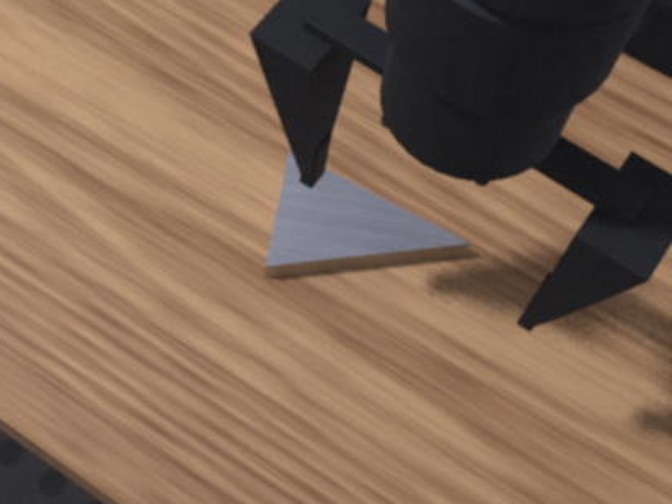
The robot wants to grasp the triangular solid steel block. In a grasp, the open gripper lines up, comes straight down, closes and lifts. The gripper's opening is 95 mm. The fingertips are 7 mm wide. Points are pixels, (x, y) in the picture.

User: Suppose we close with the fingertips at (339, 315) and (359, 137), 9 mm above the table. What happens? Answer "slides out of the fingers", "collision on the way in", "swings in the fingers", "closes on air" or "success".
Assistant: success
